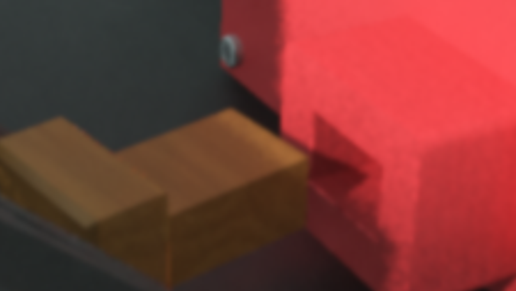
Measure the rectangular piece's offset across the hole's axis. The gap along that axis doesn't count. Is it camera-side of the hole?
No.
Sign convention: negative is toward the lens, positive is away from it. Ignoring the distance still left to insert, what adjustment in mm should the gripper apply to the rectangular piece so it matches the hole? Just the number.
-5
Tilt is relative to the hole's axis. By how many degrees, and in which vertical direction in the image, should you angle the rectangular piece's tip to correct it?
6° down
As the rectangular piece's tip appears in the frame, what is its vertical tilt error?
Tip tilted up
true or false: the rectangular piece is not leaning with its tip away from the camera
false
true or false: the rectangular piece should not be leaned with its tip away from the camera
true
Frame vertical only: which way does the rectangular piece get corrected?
Toward the bottom
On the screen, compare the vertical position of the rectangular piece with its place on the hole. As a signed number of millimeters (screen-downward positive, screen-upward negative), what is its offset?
-3 mm
